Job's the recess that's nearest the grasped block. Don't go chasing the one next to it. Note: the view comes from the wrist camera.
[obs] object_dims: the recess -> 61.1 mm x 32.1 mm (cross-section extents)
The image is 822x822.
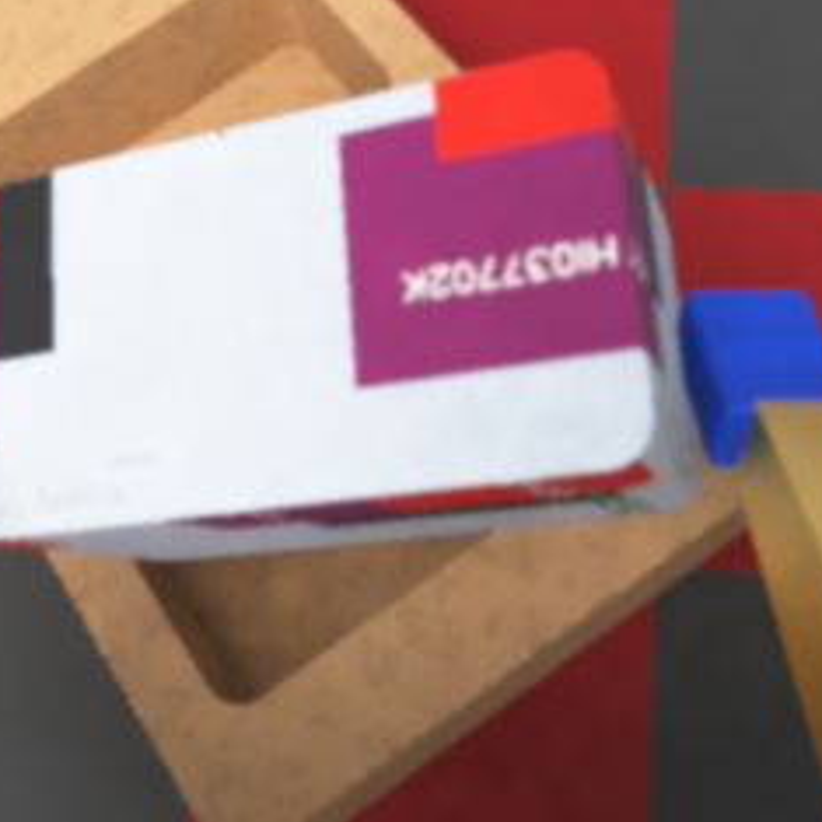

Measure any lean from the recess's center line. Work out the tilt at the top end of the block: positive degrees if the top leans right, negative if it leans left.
-15°
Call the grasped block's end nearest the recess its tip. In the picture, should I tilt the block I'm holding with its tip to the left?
Yes
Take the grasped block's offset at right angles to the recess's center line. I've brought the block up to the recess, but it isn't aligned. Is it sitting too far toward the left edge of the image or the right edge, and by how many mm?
The right edge, 3.0 mm
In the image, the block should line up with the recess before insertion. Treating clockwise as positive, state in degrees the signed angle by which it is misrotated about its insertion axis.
+33°
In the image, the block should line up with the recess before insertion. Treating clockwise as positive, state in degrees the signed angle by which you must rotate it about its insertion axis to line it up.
-33°
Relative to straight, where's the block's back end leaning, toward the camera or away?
It's leaning toward the camera.
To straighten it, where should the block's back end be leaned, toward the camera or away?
It should be leaned away from the camera.
